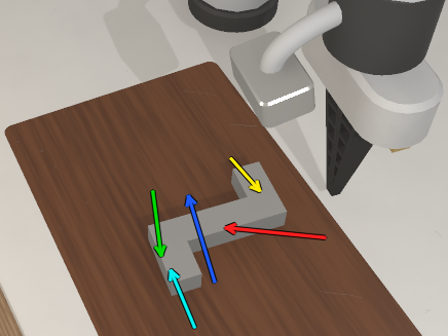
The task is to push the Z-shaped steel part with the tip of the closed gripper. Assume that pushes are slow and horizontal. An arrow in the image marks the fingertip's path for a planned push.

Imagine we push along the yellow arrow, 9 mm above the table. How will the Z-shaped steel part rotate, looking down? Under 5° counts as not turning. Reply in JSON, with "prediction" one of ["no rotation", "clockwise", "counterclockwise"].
{"prediction": "clockwise"}
